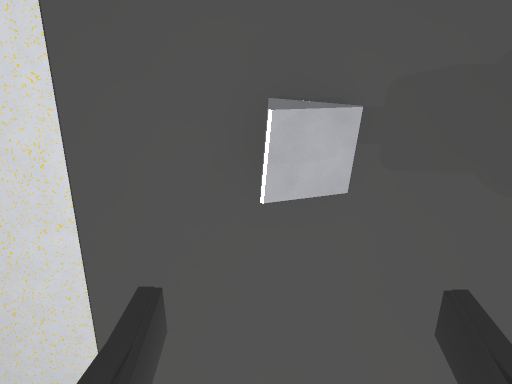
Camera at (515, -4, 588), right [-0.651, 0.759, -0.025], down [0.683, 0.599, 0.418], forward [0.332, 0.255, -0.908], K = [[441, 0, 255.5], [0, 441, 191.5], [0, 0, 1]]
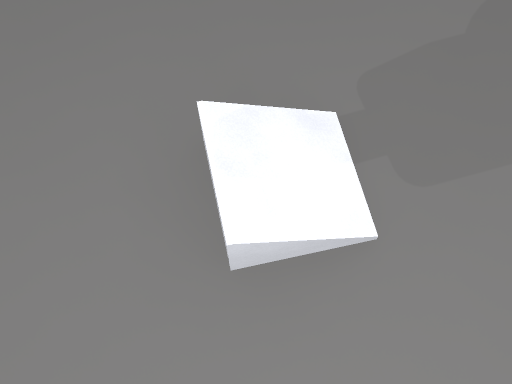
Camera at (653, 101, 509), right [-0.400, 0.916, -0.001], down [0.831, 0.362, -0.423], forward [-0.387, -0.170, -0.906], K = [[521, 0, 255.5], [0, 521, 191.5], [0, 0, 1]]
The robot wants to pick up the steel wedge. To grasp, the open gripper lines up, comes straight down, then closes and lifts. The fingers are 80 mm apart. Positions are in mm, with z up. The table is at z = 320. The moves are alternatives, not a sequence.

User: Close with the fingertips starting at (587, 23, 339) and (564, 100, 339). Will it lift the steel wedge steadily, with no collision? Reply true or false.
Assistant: false

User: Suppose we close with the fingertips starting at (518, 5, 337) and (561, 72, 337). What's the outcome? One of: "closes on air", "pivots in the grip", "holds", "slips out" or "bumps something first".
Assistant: bumps something first

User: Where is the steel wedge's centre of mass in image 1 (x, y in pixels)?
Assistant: (298, 150)
